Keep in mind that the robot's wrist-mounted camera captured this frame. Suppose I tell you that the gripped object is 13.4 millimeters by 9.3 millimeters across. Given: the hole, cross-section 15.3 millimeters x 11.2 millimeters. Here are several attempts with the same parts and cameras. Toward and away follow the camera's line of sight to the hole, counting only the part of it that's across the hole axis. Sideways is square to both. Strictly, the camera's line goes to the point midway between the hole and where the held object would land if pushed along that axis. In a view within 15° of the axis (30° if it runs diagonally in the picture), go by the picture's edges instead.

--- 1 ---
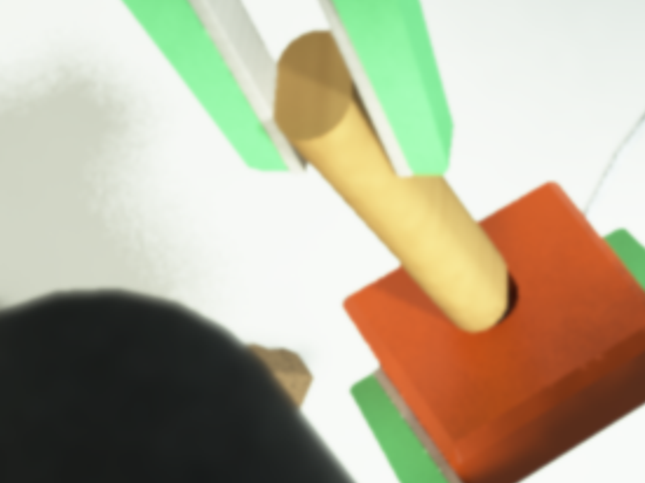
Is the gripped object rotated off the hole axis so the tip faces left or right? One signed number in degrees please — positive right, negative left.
11
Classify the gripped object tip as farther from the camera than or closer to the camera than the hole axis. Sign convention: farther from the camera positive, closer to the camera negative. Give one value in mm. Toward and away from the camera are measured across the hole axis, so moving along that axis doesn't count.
-1.7
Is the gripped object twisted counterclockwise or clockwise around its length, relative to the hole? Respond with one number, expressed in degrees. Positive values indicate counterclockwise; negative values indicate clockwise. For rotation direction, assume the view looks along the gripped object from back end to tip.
-35
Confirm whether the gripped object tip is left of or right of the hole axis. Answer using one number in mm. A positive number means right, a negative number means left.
0.2
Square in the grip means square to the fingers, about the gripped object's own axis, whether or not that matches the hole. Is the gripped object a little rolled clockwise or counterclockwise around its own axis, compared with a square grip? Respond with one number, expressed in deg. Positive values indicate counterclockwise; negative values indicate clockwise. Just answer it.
2
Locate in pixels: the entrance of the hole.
[474, 286]

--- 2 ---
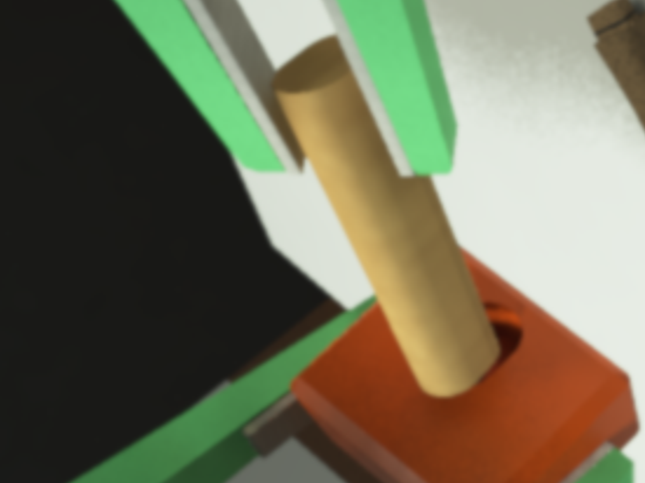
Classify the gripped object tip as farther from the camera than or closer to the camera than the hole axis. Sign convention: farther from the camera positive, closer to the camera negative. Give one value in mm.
-3.8
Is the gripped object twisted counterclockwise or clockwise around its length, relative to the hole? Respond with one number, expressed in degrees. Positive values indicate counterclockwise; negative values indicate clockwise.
14
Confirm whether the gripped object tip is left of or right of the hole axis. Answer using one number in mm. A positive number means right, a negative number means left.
-3.4
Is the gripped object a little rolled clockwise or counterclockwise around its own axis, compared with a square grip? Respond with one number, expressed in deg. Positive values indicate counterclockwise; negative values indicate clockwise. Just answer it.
-26
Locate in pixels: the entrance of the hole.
[475, 343]

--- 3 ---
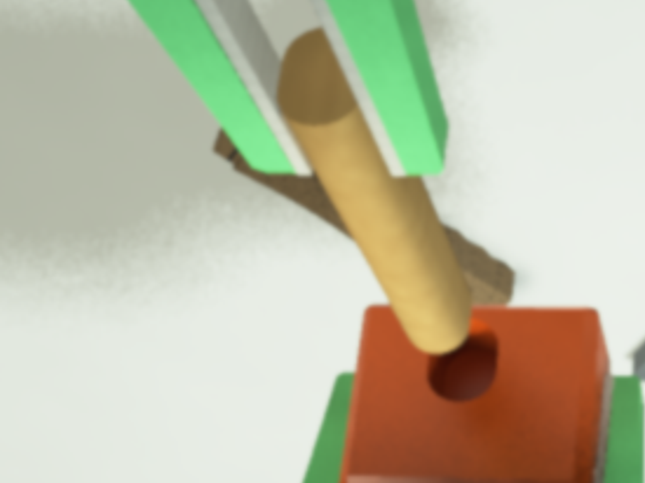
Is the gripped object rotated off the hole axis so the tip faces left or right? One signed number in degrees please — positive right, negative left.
0
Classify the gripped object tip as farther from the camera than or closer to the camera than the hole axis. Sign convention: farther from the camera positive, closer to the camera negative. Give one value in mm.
0.0
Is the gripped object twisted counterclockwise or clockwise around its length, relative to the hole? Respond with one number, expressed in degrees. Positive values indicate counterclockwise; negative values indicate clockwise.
0
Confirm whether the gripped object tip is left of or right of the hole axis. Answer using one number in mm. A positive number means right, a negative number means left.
0.0
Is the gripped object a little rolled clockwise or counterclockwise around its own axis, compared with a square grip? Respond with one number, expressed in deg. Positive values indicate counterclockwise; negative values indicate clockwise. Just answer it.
0
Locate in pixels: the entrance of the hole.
[462, 359]

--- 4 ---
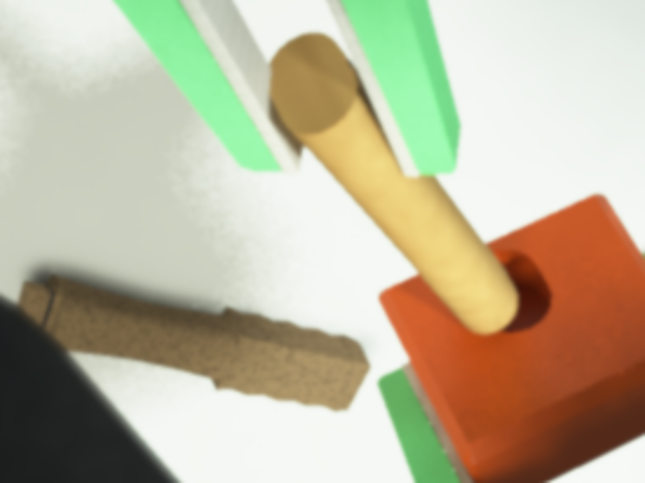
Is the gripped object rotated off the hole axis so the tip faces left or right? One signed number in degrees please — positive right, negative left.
11
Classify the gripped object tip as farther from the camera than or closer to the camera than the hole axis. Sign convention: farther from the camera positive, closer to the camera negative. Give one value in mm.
-0.4
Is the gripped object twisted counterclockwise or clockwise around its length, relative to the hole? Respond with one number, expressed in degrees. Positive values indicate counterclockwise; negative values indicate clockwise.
-1
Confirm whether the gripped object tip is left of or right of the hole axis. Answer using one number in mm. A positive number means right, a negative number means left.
-3.9
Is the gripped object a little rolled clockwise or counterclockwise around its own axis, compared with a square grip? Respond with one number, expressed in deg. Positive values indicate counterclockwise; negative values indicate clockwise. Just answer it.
30
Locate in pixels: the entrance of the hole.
[509, 290]

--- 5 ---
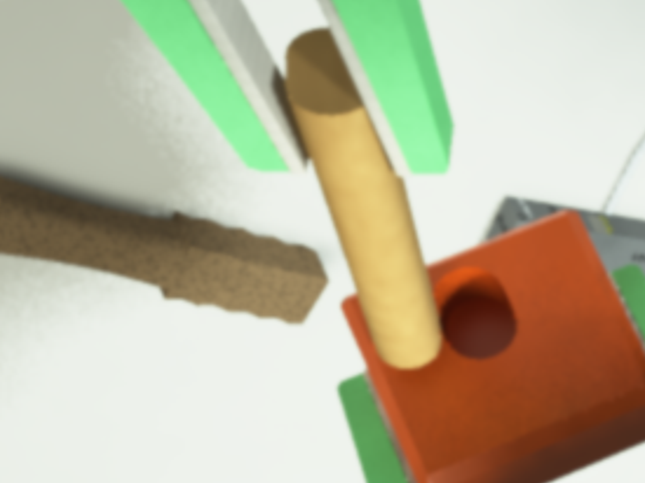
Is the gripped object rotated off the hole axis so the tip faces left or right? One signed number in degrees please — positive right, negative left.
-9
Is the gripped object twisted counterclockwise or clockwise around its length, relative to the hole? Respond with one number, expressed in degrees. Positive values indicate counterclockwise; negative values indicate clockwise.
-16
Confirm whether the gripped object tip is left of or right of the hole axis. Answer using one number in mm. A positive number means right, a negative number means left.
-10.1
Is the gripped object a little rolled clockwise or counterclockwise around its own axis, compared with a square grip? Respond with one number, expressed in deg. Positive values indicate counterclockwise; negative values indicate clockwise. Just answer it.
12
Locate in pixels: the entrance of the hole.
[474, 313]

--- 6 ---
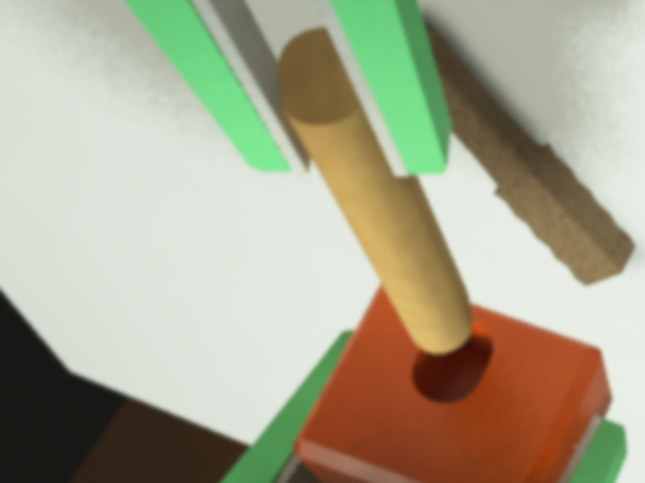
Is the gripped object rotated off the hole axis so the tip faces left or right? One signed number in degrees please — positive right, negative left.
0
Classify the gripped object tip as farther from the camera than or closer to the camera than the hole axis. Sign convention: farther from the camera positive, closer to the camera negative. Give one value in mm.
1.2
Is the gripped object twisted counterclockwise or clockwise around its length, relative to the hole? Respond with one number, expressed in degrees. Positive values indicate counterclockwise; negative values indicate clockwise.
31
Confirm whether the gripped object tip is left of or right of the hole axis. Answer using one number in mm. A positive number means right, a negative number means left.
1.5
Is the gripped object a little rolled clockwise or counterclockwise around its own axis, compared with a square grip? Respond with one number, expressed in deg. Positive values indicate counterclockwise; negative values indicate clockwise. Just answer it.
11
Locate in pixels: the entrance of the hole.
[452, 360]

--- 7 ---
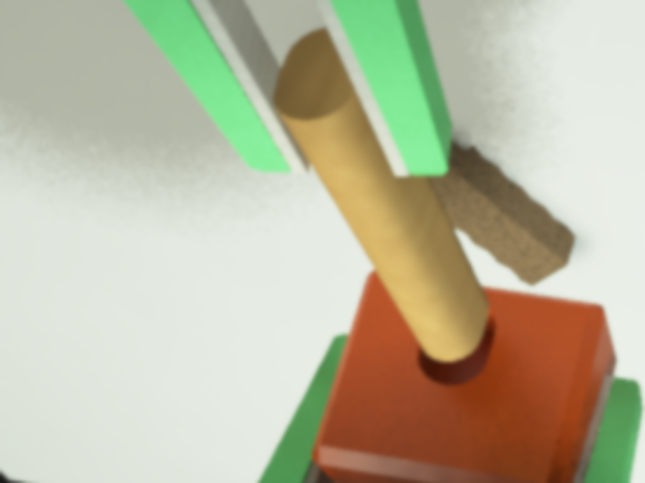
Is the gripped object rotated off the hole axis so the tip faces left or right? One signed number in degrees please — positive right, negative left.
1
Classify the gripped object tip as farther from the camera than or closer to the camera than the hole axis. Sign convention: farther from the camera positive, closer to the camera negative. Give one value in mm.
-1.7
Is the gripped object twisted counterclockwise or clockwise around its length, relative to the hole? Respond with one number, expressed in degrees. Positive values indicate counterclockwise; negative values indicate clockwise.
1
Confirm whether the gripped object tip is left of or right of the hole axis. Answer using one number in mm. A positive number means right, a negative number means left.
1.1
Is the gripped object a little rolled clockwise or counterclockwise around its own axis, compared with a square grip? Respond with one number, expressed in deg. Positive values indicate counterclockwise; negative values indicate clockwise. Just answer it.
-9
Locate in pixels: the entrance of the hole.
[456, 341]

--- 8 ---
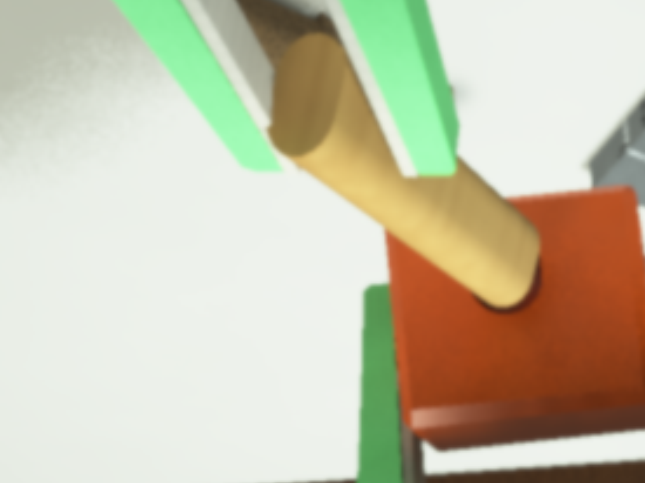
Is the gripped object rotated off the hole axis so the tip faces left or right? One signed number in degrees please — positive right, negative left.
17
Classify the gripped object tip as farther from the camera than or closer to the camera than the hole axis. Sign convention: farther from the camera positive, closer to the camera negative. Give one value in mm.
-1.8
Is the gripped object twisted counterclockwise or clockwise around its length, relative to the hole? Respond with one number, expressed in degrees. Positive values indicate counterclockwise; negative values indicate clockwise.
-22
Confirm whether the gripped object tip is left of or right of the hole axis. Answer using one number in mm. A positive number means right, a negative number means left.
0.9
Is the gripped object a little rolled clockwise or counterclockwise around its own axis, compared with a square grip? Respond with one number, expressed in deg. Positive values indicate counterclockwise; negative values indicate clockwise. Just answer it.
-14
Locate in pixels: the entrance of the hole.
[503, 265]
